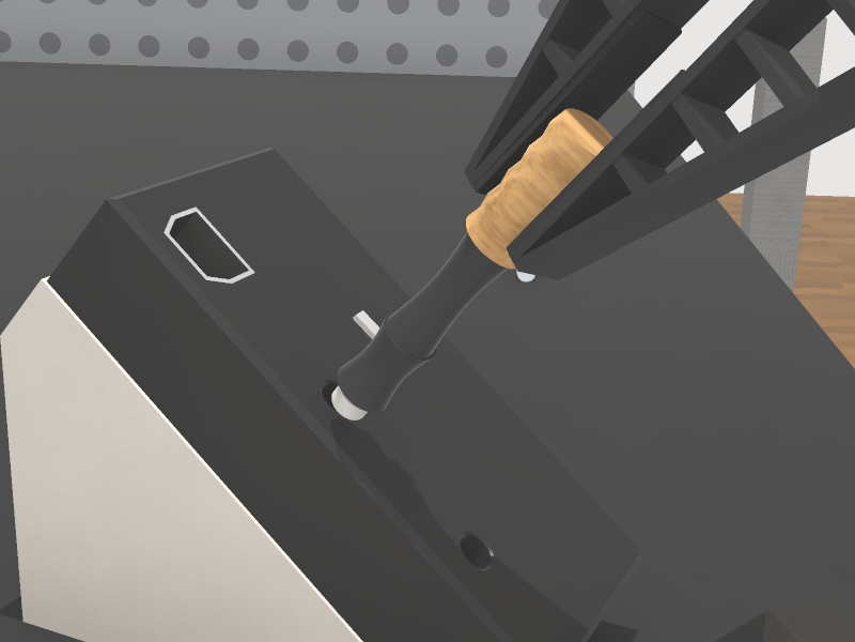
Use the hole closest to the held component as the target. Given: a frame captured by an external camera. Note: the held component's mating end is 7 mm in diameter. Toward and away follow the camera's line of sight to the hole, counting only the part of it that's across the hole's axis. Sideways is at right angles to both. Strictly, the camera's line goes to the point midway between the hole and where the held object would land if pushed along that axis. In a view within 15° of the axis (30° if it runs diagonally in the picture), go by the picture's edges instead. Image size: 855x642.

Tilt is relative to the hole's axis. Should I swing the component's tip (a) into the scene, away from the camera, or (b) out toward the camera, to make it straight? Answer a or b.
b
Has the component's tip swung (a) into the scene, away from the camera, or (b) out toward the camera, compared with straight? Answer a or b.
a
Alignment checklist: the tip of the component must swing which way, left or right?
left
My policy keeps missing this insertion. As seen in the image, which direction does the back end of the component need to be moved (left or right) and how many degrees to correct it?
Right, 2 degrees
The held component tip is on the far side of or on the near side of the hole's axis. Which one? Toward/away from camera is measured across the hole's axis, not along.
Near side
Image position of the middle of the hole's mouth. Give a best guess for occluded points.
[339, 397]
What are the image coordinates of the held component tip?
[347, 405]
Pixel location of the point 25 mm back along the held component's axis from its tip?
[426, 317]
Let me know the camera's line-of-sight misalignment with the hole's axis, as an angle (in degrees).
55
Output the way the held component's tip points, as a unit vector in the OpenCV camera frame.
[-0.56, 0.62, 0.54]
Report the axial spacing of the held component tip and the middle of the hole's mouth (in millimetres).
4.3
